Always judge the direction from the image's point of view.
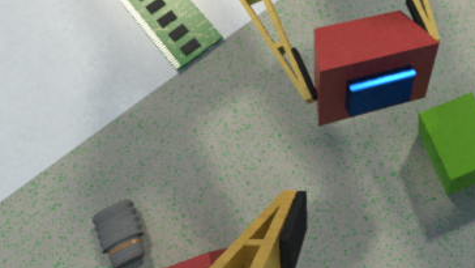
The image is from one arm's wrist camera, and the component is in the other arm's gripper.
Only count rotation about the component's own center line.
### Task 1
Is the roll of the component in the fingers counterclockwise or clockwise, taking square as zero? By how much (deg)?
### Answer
18° clockwise

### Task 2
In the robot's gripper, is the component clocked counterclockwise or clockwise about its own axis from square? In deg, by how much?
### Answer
18° clockwise
